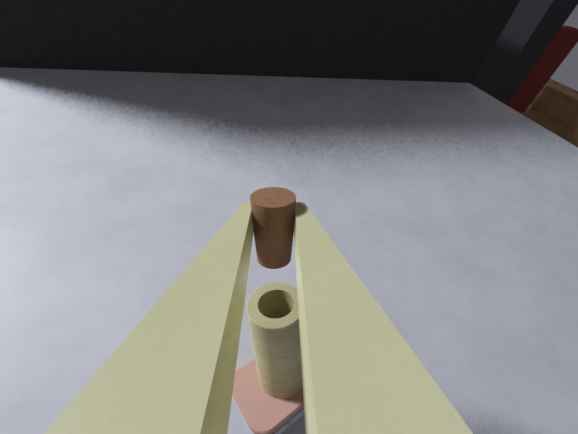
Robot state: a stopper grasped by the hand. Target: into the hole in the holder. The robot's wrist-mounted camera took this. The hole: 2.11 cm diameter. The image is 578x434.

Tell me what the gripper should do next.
Swing the stopper's tail end 3 degrees to the left, pivoting on its tip. Move the stopper 1.1 mm to the left and 3.3 mm toward the viewer. Then guide it straight in.

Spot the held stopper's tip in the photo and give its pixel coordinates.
(274, 257)

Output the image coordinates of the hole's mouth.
(275, 303)

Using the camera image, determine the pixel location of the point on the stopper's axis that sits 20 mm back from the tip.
(273, 225)

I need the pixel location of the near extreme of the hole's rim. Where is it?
(277, 318)

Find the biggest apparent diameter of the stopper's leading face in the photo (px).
34

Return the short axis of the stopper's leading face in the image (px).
21

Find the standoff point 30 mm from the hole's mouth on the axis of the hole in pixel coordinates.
(272, 263)

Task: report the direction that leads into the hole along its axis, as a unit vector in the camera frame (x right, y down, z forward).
[0.04, 0.85, 0.53]

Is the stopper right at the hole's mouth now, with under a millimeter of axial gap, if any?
No

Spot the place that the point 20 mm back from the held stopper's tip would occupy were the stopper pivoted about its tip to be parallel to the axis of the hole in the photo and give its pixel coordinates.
(271, 226)

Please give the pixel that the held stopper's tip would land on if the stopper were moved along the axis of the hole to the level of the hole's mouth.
(277, 298)
